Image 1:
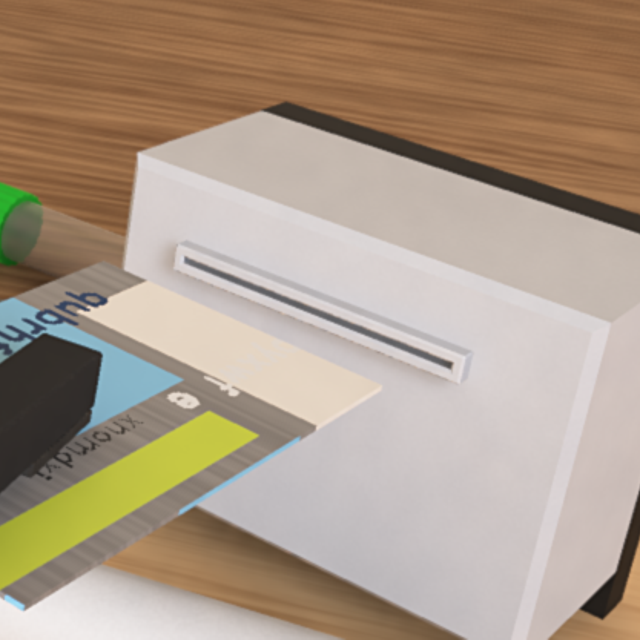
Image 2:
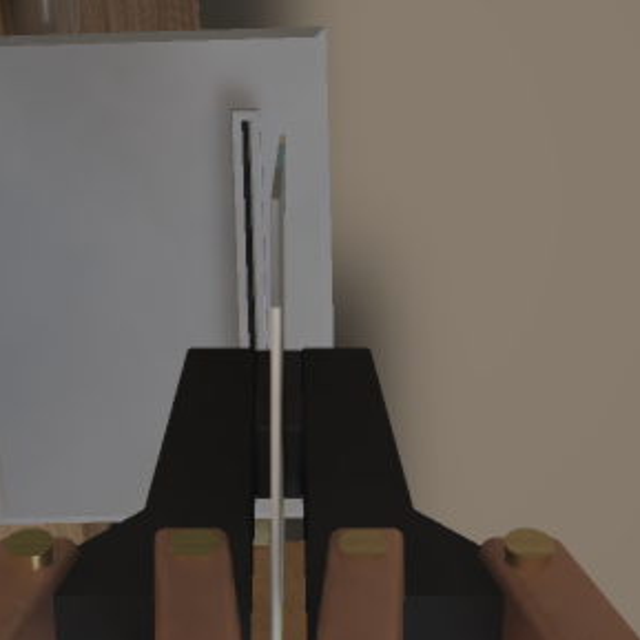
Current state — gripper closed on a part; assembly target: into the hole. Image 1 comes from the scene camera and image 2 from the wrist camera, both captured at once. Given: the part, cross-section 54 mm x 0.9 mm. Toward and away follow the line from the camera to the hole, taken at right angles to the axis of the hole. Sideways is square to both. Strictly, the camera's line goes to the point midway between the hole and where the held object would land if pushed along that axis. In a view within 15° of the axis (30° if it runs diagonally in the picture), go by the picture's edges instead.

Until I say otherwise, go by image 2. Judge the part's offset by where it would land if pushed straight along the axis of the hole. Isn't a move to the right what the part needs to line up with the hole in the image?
No
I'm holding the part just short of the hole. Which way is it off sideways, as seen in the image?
Right.
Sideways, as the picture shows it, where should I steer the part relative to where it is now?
Further left
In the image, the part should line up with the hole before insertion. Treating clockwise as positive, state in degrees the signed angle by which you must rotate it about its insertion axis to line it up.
-2°
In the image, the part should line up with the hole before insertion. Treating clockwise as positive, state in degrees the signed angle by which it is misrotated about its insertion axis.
+2°
